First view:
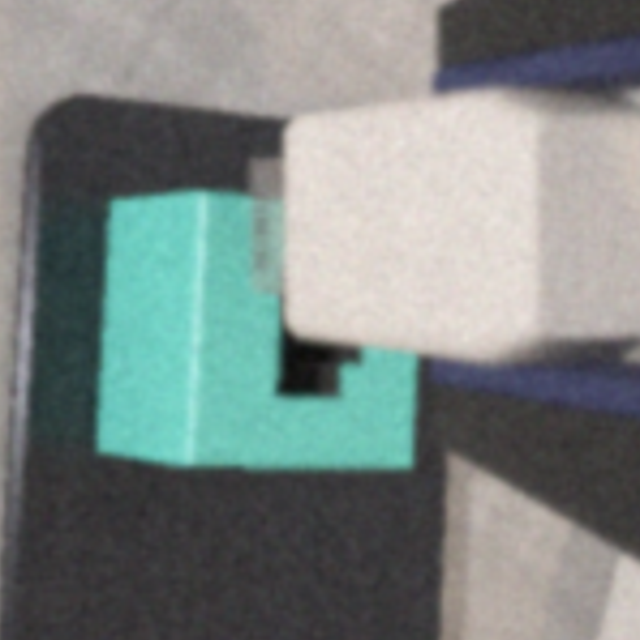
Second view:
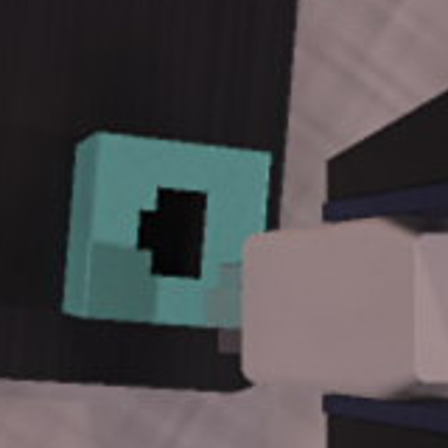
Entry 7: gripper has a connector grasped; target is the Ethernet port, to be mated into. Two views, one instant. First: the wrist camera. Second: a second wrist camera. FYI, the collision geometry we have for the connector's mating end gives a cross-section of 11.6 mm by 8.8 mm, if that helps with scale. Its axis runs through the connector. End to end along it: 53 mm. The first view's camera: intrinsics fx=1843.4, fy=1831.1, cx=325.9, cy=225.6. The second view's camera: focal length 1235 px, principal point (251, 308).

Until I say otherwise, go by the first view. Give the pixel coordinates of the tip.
(285, 226)
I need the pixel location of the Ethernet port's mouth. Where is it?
(311, 334)
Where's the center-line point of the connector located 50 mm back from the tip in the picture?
(584, 226)
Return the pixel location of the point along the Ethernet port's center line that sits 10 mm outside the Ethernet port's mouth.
(368, 335)
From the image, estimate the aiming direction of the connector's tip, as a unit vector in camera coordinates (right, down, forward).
[-0.40, 0.00, 0.91]
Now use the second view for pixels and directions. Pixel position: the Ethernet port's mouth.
(179, 233)
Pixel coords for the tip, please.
(240, 308)
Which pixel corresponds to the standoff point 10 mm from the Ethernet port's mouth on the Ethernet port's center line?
(196, 231)
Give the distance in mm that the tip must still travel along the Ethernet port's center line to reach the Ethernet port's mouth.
7 mm
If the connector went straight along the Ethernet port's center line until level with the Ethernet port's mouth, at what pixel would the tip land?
(226, 306)
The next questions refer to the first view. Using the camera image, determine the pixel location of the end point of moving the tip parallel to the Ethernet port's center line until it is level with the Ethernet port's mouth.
(246, 228)
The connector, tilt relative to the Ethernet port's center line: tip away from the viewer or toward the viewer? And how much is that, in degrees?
away, 7°
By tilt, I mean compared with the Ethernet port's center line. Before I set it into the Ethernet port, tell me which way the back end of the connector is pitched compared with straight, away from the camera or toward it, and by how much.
Toward the camera by 7°
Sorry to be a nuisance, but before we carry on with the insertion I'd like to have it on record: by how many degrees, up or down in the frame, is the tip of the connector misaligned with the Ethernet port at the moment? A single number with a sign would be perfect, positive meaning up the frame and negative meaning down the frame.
+2°
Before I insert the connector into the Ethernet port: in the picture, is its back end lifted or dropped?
Dropped
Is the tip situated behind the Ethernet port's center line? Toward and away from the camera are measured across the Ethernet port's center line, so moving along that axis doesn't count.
no
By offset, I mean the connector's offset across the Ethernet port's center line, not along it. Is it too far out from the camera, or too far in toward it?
Too far in toward the camera, 7 mm.
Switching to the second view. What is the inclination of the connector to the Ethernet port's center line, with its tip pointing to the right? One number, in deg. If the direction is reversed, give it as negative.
-7
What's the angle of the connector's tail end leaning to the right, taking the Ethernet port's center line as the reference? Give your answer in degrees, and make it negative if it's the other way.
7
